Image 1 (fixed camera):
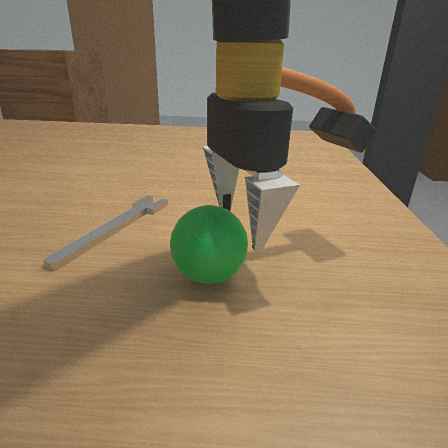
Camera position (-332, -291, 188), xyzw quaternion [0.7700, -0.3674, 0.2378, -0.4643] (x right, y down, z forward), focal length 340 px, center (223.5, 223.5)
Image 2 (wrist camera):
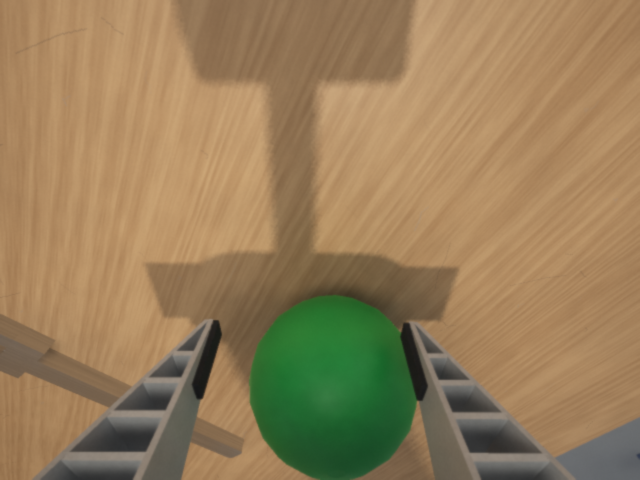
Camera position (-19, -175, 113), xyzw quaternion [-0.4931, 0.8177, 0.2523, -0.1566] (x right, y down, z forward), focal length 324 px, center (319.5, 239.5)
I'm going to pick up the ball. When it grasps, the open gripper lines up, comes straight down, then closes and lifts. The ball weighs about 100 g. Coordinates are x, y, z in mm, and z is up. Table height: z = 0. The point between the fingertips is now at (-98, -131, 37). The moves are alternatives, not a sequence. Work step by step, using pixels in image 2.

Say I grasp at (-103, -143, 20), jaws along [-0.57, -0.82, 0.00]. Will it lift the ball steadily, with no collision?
Open fingertips: (264, 286) and (424, 299)
Their height above the table: 20 mm
Way in: clear.
The fingers overlap it by 26 mm from their tips.
They only catch its edge, so the first finger pushes it aside.
Answer: No.

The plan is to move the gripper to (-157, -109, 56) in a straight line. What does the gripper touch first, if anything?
Path of the gripper's tip: (311, 327) to (332, 464)
Height above the table: 37 mm to 56 mm
After 9 mm, a finger hits the ball at (402, 357).
Answer: The ball
